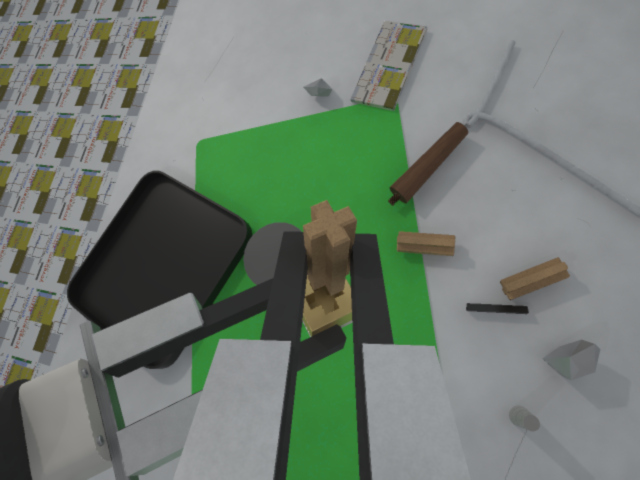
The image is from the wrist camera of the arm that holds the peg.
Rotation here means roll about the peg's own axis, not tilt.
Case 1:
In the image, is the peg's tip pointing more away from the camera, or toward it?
Away
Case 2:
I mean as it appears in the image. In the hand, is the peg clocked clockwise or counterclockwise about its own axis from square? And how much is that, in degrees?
28° counterclockwise
